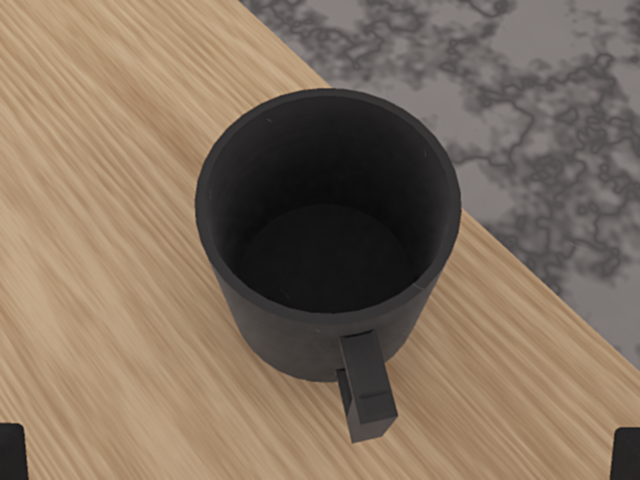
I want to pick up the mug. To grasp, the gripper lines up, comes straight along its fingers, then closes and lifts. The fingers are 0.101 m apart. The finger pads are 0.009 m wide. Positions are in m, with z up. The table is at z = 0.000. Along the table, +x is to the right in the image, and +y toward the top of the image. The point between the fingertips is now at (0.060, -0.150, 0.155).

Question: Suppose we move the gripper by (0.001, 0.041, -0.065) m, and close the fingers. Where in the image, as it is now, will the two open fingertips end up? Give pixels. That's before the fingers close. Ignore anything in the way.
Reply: (151, 327) and (491, 329)

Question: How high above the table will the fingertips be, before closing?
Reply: 0.089 m

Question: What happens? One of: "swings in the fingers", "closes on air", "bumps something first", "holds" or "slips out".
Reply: closes on air
